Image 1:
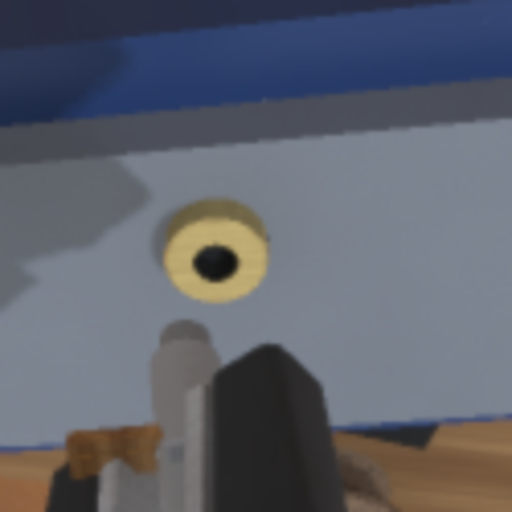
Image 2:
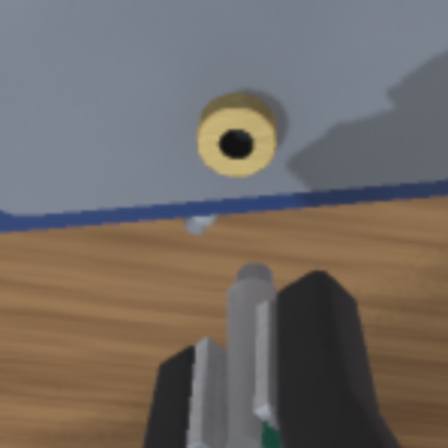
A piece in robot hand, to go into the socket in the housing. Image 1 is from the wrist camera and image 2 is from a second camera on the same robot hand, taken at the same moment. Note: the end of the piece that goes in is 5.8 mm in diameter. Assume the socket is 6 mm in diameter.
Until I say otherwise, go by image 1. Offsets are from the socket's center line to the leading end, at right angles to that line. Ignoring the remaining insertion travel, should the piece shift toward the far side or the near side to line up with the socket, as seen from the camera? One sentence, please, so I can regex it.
It should shift toward the far side.

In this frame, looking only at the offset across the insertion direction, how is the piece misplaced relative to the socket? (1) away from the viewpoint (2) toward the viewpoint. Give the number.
2

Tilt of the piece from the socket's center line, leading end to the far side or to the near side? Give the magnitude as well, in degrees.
1.3° to the far side
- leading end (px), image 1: (185,339)
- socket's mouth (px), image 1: (216,263)
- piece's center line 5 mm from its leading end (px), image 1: (185,368)
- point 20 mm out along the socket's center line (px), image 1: (215,366)
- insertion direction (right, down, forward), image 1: [0.04, -0.71, 0.70]
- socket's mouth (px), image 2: (236,144)
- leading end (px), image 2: (255,276)
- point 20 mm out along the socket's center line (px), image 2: (232,218)
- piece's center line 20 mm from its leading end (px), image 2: (248,373)
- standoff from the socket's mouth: 24.2 mm
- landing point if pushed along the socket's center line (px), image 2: (257,183)
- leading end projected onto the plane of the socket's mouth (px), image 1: (188,213)
